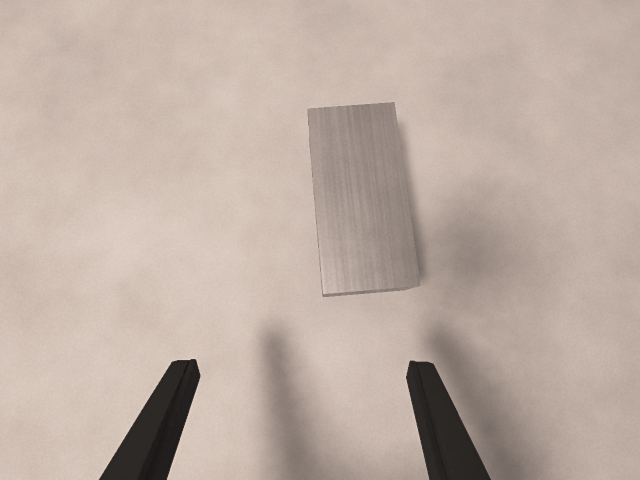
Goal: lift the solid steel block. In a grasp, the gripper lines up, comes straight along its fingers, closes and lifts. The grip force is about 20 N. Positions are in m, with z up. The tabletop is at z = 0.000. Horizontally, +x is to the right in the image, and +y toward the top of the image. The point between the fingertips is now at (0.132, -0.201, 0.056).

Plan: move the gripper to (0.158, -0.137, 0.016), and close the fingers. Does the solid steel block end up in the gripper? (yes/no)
yes
